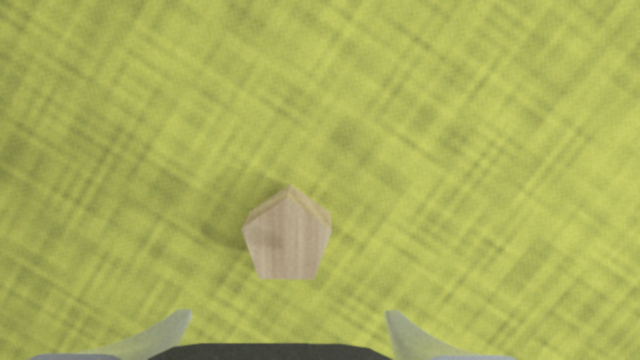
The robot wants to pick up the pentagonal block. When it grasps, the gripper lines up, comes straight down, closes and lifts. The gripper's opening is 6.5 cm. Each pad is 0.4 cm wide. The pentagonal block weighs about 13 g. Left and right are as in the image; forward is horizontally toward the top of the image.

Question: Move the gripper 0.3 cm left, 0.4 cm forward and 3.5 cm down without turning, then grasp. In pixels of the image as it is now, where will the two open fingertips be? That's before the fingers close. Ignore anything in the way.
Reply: [205, 262] and [364, 263]

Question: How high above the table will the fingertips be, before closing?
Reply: 2.8 cm

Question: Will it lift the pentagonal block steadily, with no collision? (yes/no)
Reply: no
